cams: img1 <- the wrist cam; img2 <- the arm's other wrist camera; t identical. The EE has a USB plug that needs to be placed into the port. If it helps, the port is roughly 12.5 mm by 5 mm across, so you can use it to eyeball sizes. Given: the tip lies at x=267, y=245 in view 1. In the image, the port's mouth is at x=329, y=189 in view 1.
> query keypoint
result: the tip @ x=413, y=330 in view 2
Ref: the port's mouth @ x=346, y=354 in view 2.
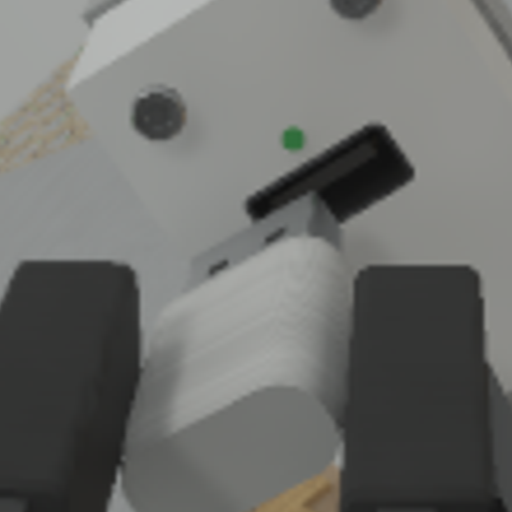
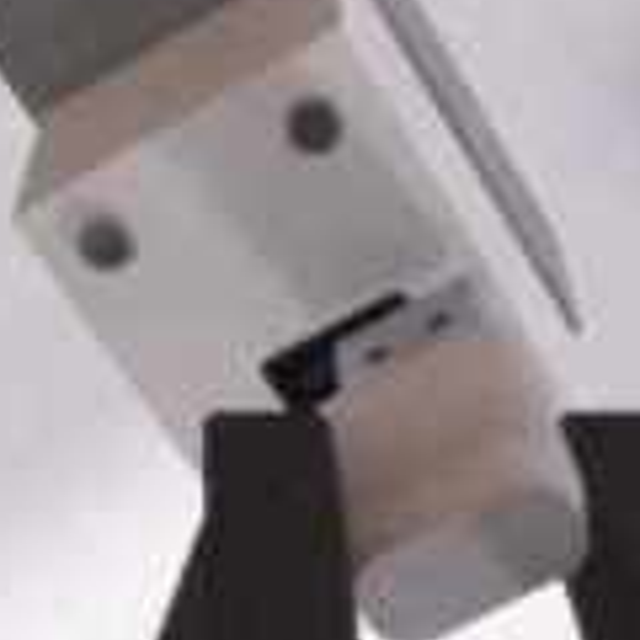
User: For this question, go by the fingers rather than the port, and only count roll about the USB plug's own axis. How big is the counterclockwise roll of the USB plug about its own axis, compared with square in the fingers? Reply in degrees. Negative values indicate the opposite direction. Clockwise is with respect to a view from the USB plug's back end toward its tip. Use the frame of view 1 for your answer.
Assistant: 31.5

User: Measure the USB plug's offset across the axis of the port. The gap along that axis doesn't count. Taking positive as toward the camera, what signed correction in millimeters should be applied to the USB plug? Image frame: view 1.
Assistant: +4 mm

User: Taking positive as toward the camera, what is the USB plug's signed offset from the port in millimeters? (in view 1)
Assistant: -4 mm

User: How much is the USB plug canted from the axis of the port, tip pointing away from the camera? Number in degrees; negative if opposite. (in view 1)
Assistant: -2.4

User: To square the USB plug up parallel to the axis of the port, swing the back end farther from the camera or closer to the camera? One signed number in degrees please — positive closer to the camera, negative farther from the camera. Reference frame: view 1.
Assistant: 2.4
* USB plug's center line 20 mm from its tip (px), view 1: x=247, y=356
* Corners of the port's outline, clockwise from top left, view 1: x=248, y=204, x=377, y=125, x=410, y=174, x=282, y=252
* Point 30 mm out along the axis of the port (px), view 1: x=328, y=339
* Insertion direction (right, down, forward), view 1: [-0.04, -0.14, 0.99]
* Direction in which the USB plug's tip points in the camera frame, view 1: [0.00, -0.18, 0.98]
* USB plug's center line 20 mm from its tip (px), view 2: x=442, y=450
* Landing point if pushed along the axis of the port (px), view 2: x=411, y=314
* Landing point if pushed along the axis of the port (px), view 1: x=268, y=232

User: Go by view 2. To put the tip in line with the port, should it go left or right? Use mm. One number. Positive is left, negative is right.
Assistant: 5
